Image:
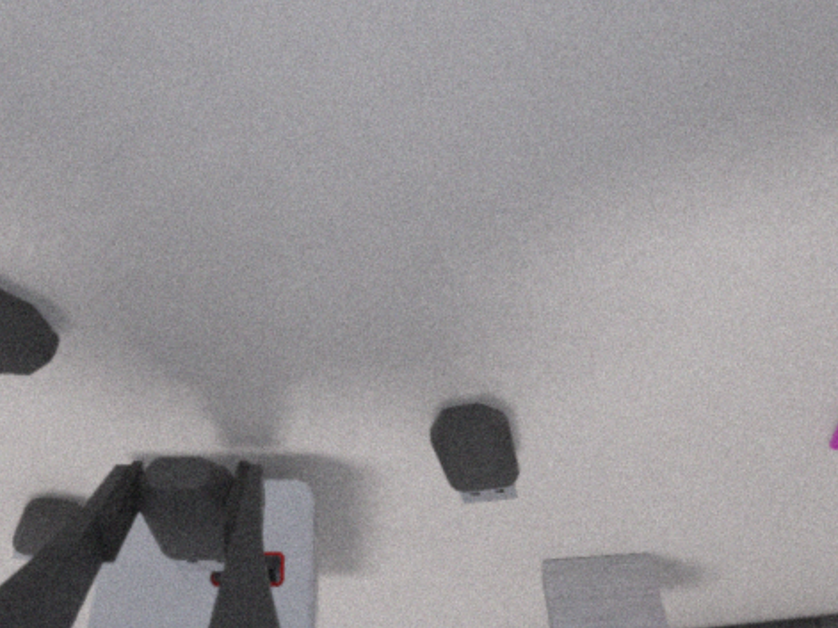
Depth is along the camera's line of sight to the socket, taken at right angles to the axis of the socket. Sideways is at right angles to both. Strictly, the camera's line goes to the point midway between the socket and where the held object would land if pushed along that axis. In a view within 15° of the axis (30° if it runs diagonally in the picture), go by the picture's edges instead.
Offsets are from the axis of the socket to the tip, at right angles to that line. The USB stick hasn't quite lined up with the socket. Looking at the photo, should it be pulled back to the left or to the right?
It should be pulled back to the right.

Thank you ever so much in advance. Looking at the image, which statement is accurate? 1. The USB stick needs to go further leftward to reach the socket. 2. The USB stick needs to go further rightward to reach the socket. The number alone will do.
2

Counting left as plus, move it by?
-6 mm

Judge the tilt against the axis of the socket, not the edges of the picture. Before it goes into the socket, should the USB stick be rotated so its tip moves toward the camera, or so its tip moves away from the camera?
It should be rotated so its tip moves away from the camera.

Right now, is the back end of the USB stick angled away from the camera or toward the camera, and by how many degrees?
Away from the camera, 2 degrees

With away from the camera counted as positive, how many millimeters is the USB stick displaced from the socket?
3 mm

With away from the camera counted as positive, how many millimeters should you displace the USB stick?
-3 mm
